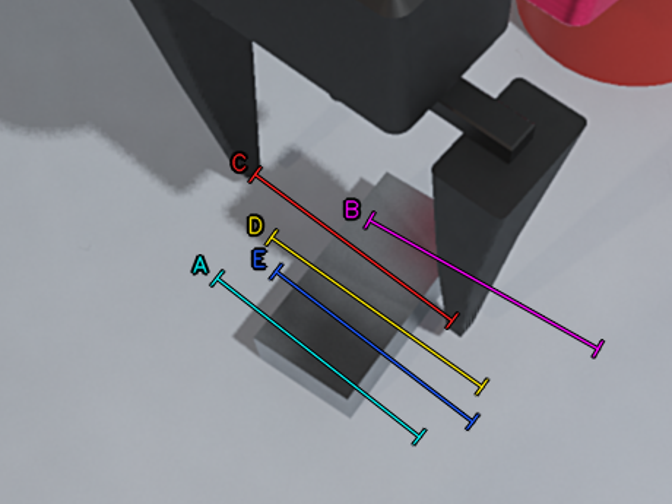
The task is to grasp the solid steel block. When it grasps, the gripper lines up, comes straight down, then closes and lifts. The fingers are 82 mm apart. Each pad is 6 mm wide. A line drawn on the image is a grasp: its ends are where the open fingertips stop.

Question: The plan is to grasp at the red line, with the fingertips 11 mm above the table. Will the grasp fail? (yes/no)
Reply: no
